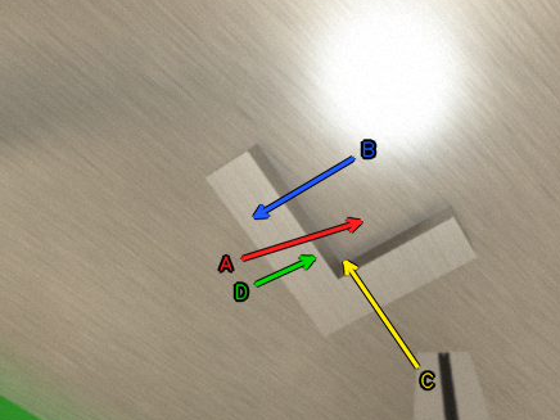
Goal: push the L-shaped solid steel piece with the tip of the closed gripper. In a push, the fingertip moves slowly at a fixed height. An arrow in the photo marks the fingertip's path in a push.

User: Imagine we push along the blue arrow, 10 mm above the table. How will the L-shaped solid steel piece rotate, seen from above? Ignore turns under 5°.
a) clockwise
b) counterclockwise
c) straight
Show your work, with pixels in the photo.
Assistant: The push goes from [352, 158] to [255, 216].
In the photo, it goes mostly left.
The center of mass is at [338, 251].
The push's line passes above the center of mass.
Pushing left, above the center of mass, turns it counterclockwise.
Answer: b
